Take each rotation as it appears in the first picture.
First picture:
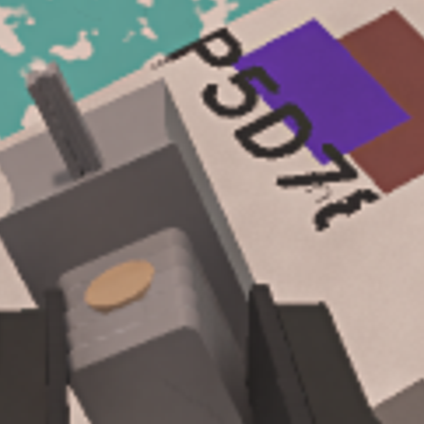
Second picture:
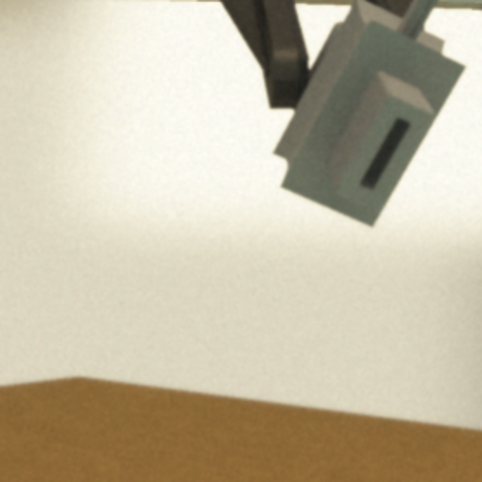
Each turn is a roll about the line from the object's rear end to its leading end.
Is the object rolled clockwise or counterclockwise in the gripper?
counterclockwise
